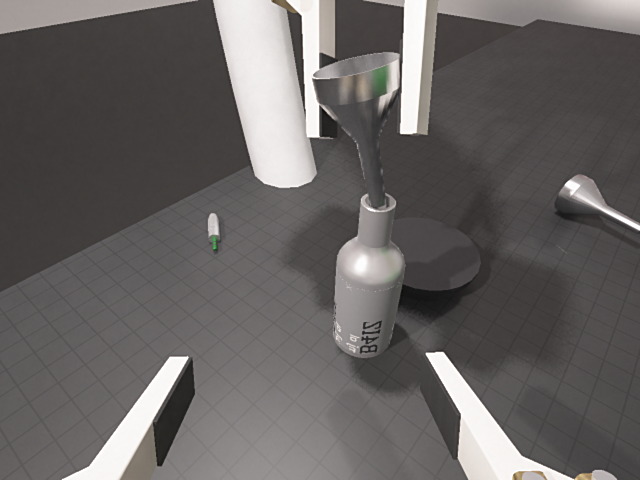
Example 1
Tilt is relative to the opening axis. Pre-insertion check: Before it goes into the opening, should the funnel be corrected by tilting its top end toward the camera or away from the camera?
Its top end should be tilted 5° toward the camera.
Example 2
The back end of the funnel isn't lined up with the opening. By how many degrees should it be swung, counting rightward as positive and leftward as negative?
+15°
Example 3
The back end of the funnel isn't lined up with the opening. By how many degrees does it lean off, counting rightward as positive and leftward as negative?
-15°
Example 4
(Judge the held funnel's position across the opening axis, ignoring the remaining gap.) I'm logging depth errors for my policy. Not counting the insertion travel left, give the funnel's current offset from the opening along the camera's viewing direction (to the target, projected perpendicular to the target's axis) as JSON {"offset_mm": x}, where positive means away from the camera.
{"offset_mm": -5.7}
